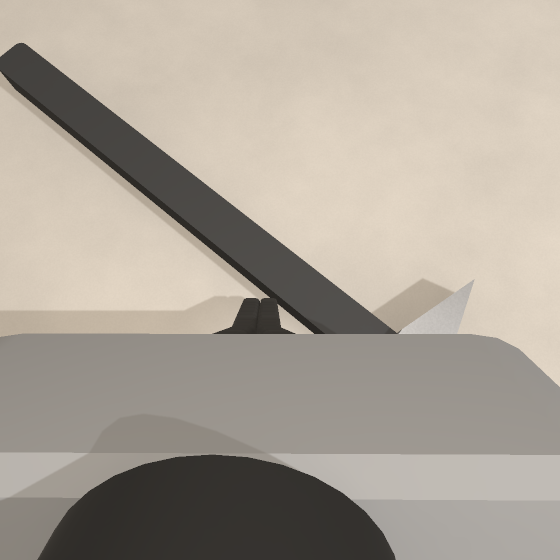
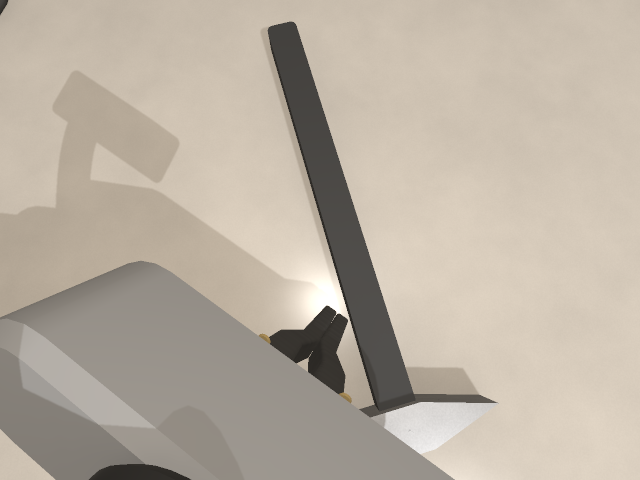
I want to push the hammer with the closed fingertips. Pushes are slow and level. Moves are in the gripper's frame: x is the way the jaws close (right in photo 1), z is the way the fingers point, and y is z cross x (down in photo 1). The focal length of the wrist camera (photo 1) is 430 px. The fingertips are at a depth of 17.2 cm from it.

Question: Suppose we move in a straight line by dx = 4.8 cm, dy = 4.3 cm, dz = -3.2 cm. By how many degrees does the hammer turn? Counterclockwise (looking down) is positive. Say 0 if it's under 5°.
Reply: 34

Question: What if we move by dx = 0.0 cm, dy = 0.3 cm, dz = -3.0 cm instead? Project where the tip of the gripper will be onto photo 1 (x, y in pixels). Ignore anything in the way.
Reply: (255, 357)

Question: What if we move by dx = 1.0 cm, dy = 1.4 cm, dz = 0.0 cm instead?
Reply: (285, 345)

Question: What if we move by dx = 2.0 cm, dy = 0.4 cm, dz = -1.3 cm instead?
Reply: (311, 337)

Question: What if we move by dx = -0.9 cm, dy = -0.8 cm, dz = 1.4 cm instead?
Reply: (240, 283)
